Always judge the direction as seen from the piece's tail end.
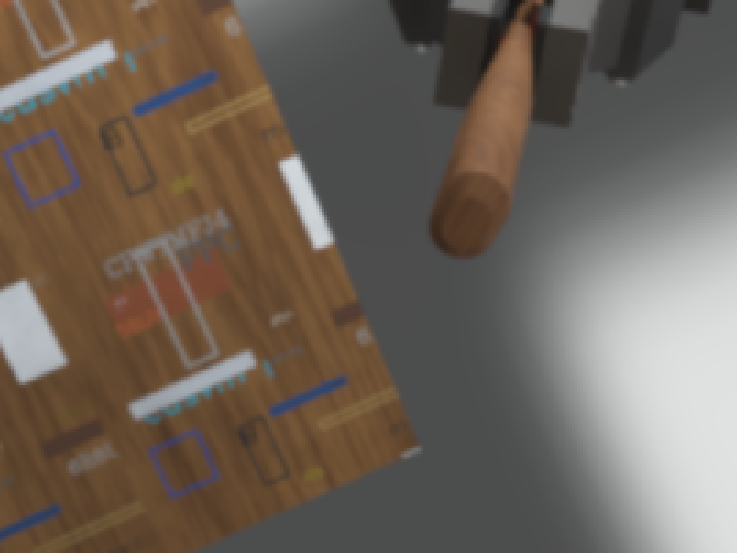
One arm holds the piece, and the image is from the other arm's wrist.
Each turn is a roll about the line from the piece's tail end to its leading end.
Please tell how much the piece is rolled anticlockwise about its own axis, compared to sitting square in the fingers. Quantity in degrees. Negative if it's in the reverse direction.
20
